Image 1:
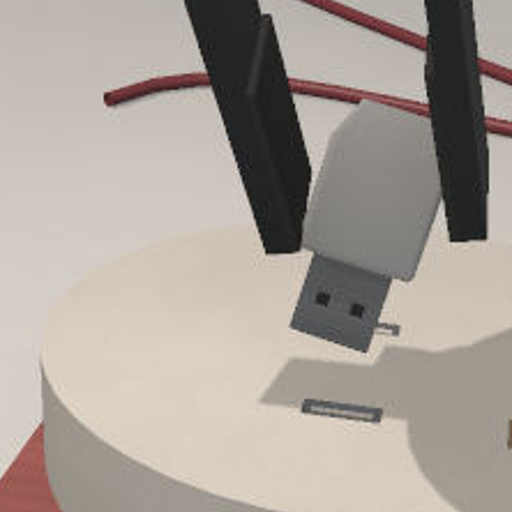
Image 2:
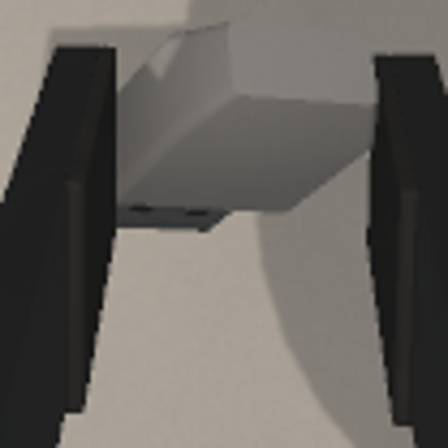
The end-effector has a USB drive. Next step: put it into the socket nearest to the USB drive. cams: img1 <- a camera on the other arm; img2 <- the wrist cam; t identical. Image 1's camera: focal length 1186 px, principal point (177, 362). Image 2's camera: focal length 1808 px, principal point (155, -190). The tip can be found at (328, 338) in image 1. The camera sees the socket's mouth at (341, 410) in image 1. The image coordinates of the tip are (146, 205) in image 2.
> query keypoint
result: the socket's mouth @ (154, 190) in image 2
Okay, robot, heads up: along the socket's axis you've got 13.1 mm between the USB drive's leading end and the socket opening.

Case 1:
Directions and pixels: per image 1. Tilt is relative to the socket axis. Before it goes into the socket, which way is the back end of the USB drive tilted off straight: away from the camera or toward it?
The back end is tilted 15° away from the camera.

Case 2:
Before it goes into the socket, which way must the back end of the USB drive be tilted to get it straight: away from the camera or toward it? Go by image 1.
The back end must be tilted 15° toward the camera.

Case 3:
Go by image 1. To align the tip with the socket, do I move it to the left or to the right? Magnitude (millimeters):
Right, 3 mm

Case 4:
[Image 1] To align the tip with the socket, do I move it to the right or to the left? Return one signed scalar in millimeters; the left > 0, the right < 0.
-3

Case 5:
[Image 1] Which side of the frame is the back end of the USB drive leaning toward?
Right

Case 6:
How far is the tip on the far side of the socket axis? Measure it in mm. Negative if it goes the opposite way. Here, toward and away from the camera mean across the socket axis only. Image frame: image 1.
-2

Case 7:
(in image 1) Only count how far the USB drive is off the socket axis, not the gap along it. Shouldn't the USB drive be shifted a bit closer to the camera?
No

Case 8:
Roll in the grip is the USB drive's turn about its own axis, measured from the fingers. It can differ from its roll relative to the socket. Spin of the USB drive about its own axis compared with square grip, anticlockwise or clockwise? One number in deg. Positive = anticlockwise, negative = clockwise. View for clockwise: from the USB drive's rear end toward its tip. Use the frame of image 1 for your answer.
7
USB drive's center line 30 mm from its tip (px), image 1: (395, 142)
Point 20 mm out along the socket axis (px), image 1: (352, 292)
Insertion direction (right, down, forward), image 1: [-0.01, 0.89, 0.46]
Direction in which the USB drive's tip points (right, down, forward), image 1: [-0.28, 0.93, 0.25]
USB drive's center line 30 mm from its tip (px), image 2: (279, 84)
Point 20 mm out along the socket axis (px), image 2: (188, 178)
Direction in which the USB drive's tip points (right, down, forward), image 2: [-0.35, 0.49, 0.80]
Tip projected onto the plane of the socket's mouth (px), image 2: (126, 211)
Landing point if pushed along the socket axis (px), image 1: (322, 414)

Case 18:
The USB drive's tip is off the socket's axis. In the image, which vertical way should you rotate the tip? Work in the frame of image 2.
Up

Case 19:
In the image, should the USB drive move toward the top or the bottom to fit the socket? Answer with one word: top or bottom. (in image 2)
top

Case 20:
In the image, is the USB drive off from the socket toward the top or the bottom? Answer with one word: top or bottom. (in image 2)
bottom
